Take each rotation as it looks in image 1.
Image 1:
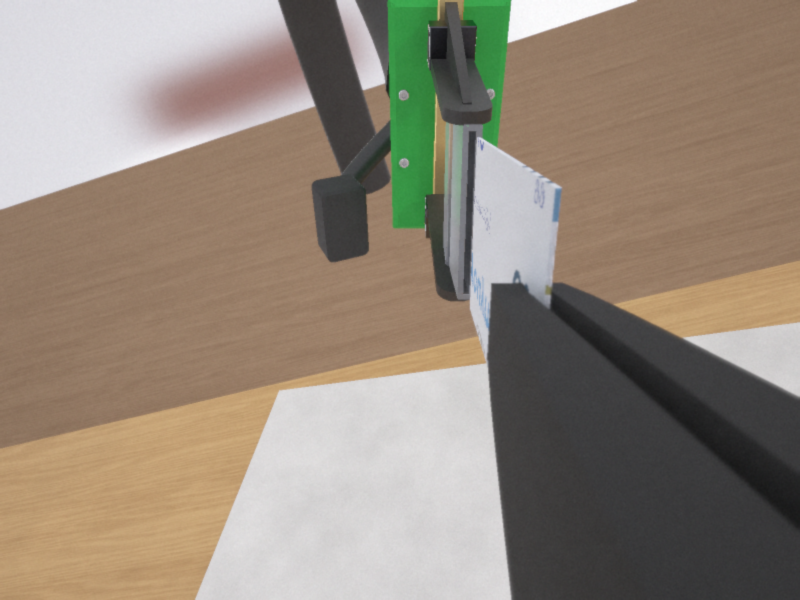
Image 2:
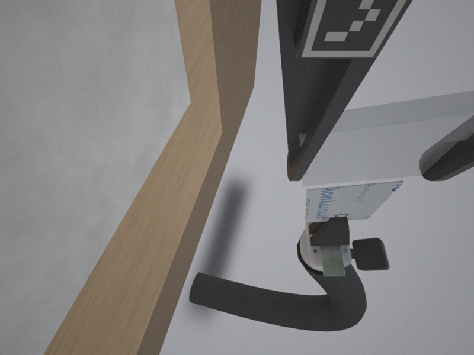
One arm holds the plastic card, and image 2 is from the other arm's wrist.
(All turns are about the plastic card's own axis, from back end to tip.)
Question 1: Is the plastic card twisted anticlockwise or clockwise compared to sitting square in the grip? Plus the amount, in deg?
0°
